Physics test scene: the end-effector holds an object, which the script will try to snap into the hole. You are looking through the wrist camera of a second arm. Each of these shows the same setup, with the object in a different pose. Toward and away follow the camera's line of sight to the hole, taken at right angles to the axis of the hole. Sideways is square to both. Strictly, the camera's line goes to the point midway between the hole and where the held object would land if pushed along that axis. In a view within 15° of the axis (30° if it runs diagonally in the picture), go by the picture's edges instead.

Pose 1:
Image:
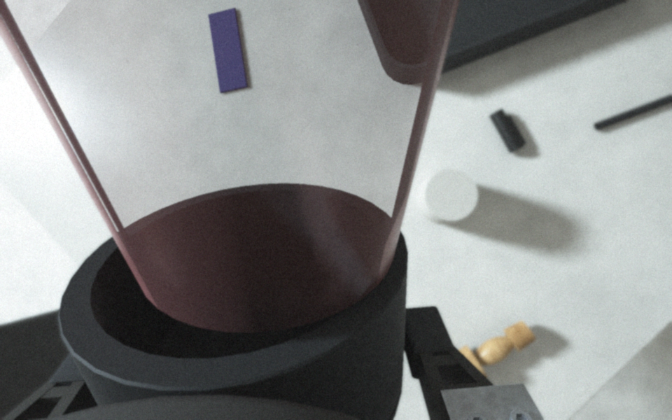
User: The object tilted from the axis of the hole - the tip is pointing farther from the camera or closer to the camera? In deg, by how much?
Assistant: Farther, 2°

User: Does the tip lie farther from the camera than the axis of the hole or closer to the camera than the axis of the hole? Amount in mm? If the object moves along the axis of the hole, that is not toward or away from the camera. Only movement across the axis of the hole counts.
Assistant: Closer, 5.1 mm

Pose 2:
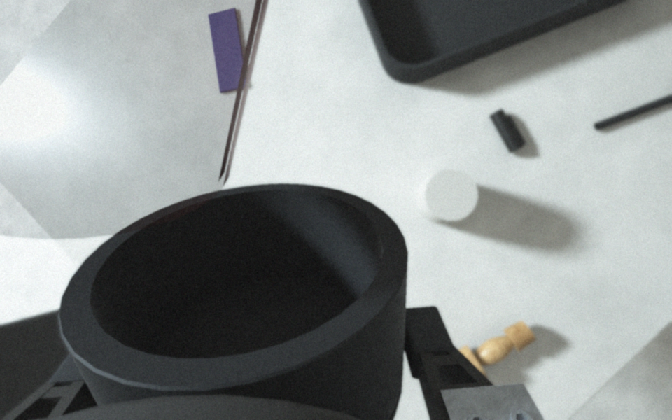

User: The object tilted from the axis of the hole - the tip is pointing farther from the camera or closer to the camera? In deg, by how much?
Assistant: Farther, 12°

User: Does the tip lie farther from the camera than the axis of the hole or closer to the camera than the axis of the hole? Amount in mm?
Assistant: Farther, 12.3 mm

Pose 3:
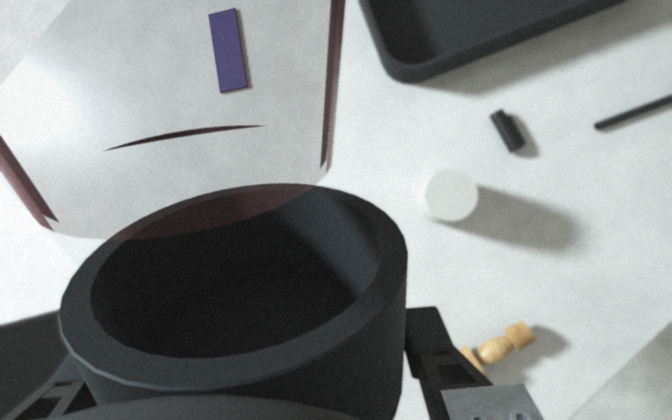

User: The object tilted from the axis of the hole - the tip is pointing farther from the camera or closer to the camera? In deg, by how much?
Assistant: 0°

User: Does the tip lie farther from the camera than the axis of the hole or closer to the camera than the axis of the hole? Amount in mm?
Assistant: Closer, 2.5 mm

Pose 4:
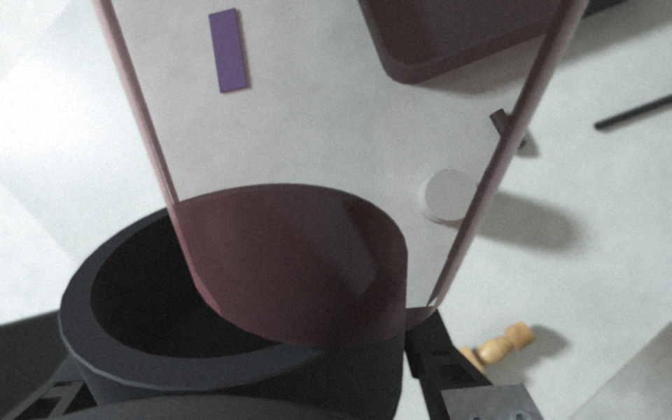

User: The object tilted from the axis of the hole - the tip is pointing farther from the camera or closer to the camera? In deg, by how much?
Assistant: Farther, 3°

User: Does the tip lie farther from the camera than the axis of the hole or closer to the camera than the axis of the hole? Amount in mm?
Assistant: Closer, 9.4 mm

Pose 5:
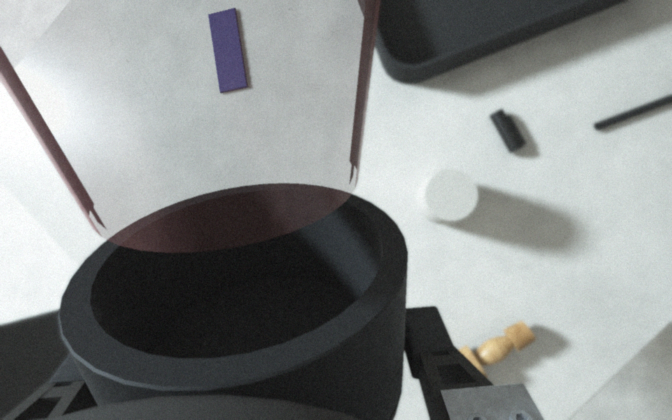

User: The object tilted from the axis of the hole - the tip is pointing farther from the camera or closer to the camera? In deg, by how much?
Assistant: 0°

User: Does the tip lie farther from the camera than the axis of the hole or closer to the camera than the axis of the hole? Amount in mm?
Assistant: 0.0 mm

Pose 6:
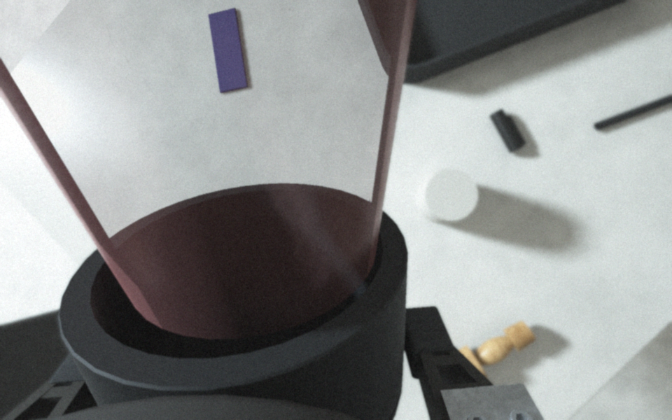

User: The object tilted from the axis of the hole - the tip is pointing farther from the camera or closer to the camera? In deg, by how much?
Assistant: 0°

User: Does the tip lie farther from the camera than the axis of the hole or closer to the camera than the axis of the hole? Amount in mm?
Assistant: Closer, 2.7 mm

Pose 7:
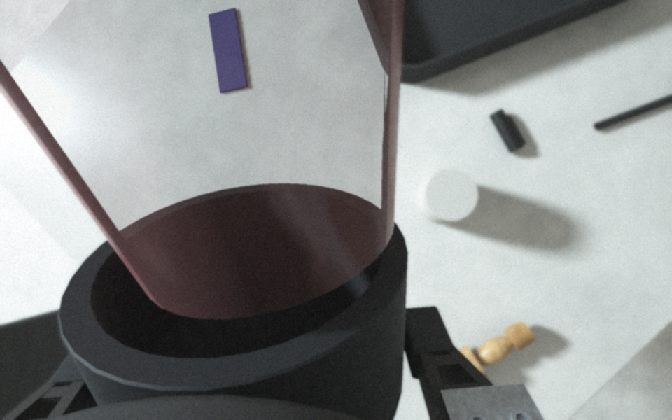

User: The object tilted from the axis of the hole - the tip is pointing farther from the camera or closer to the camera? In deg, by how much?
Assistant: Closer, 3°

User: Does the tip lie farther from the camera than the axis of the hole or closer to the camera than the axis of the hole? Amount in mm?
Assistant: Closer, 4.6 mm

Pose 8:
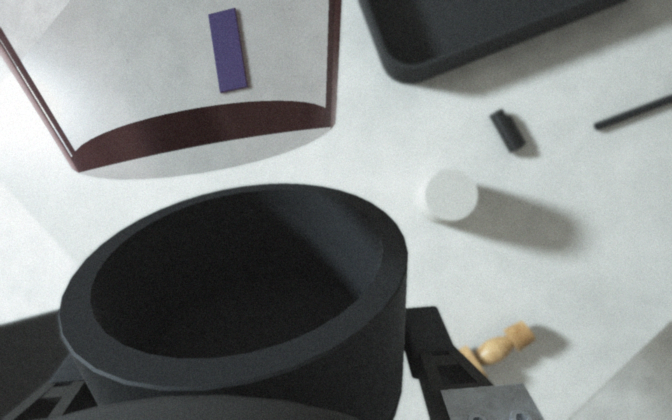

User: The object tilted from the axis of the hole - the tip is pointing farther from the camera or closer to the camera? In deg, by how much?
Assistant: Closer, 1°

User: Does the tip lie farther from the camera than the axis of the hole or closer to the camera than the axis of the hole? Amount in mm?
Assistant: Farther, 6.8 mm
